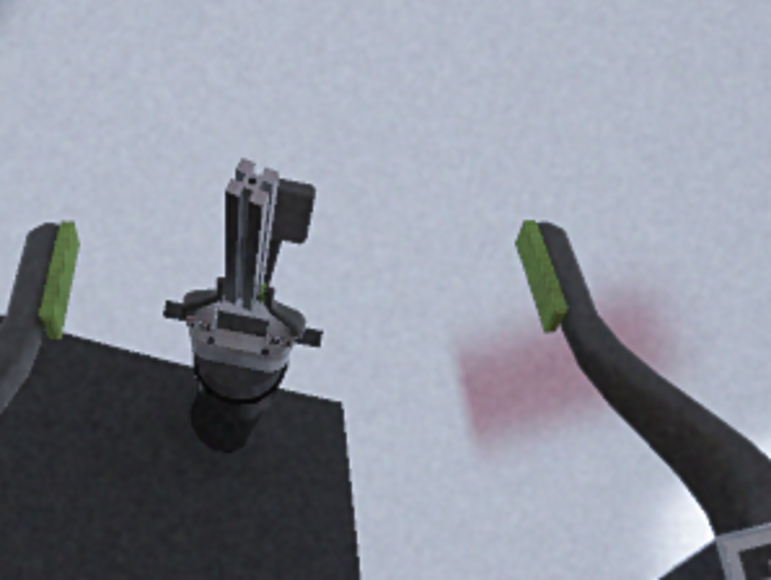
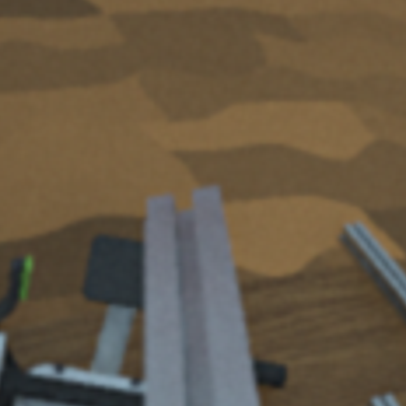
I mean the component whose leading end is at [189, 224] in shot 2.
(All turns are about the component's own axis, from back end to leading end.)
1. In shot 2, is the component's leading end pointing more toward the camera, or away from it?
away

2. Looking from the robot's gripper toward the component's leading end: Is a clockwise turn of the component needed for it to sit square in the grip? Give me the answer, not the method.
yes

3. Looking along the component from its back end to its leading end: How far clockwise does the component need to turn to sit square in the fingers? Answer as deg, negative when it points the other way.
12.5
